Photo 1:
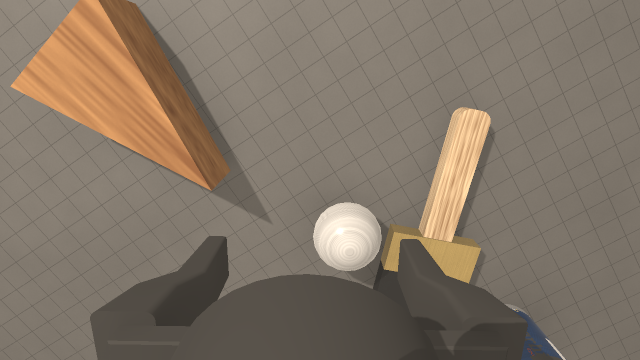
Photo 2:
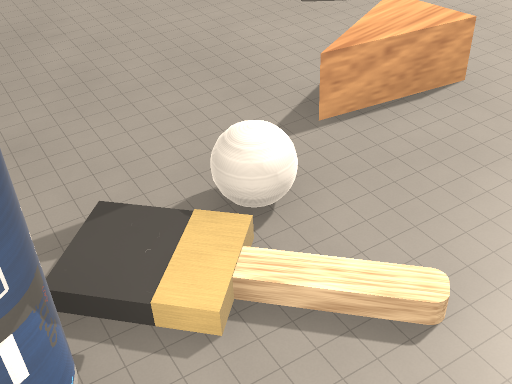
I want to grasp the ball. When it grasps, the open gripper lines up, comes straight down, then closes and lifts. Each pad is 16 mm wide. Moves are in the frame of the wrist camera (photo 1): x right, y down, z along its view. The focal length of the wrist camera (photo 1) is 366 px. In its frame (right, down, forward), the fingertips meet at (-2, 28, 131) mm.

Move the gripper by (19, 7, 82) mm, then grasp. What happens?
It's held firmly, and lifts cleanly.

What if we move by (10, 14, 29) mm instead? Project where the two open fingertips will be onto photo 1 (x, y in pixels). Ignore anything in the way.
(267, 275) and (407, 277)

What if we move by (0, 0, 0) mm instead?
(227, 257) and (398, 260)

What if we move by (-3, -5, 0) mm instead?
(218, 244) and (389, 246)

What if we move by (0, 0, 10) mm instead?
(234, 251) and (392, 254)

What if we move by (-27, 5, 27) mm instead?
(180, 256) and (322, 258)

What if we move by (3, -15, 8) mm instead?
(239, 212) and (401, 214)

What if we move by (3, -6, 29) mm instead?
(251, 228) and (391, 230)

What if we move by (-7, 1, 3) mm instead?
(210, 257) and (378, 260)
